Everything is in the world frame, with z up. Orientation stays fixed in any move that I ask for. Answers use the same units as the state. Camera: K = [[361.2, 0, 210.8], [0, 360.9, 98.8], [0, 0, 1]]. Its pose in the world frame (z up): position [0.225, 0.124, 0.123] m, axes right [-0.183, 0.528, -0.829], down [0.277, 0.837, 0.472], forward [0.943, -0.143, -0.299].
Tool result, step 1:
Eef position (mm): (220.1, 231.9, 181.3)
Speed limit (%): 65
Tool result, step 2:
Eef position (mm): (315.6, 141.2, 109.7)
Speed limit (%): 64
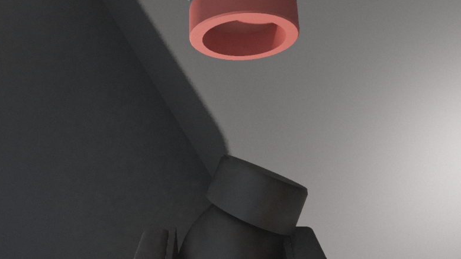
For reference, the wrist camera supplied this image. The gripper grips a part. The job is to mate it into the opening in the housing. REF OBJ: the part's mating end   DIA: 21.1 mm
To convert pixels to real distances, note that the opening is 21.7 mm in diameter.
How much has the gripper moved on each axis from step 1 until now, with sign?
(95.5, -90.7, -71.6)

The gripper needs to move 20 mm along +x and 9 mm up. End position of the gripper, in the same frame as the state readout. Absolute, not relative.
(335.6, 141.2, 118.7)

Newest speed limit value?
64%
